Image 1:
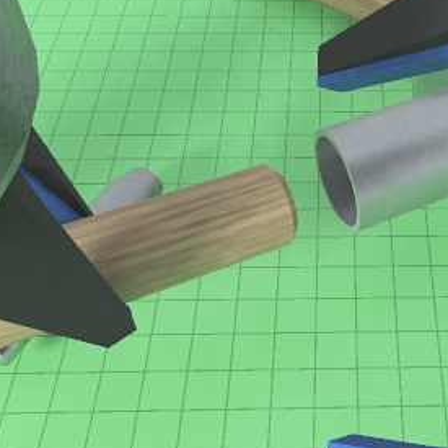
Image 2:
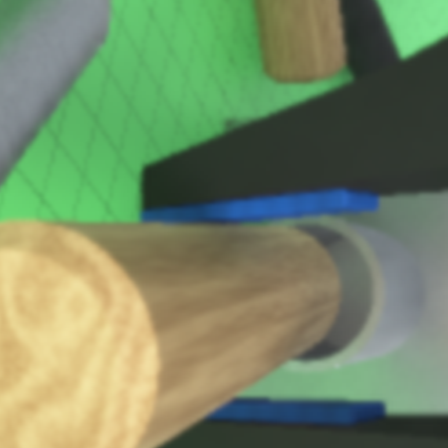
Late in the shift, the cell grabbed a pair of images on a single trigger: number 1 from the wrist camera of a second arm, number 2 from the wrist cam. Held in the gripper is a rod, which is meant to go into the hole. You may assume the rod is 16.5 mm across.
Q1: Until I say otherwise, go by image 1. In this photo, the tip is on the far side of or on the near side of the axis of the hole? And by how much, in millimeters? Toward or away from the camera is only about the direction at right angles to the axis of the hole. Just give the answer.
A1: Far side, 1 mm
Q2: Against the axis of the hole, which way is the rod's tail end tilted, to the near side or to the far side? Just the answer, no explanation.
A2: Near side
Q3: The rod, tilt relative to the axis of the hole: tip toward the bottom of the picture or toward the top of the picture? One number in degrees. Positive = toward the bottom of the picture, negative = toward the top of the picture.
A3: 1
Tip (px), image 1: [282, 202]
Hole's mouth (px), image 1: [335, 181]
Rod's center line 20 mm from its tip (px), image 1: [184, 234]
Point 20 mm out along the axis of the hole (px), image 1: [241, 215]
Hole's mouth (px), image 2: [305, 292]
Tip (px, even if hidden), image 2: [277, 290]
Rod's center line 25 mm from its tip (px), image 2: [234, 303]
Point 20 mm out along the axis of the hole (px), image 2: [263, 291]
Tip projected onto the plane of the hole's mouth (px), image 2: [301, 291]
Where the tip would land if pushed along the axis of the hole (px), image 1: [335, 183]
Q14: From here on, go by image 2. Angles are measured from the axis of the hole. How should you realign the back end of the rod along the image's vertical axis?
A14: Tilt it up
